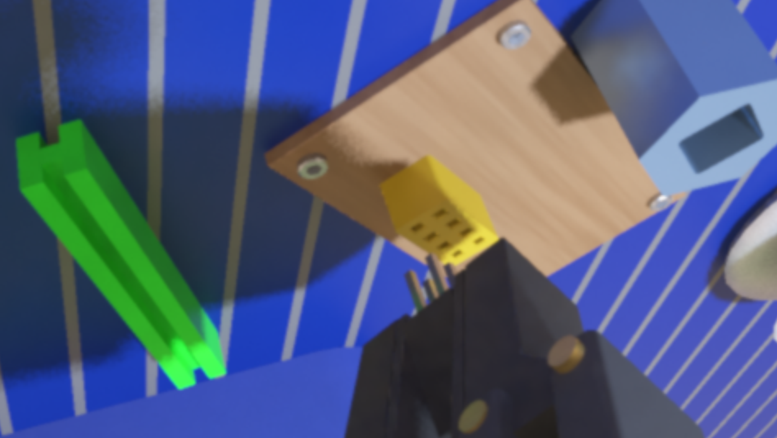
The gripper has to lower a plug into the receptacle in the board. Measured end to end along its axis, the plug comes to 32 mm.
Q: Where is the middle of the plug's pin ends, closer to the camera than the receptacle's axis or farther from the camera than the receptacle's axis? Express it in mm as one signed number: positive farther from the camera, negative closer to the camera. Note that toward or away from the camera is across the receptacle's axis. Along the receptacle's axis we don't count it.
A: -3.8
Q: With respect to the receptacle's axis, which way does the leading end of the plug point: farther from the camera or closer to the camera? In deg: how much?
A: farther, 5 degrees
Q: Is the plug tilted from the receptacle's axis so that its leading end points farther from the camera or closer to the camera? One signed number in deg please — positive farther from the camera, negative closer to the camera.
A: 5
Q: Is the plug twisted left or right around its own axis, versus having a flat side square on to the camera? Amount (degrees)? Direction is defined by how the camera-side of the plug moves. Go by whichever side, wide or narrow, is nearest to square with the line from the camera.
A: left, 28 degrees
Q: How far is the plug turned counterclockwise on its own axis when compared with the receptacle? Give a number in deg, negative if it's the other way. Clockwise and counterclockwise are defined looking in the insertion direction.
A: 8
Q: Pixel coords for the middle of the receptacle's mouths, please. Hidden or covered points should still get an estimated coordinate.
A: (448, 235)
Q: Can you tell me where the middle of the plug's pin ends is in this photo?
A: (446, 277)
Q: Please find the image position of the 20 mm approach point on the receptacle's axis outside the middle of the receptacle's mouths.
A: (484, 326)
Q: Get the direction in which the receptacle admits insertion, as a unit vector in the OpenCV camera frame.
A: [-0.32, -0.74, 0.59]
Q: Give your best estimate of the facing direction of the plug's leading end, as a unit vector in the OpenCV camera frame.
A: [-0.31, -0.69, 0.66]
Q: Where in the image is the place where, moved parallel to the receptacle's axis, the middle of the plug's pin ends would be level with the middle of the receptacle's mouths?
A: (429, 231)
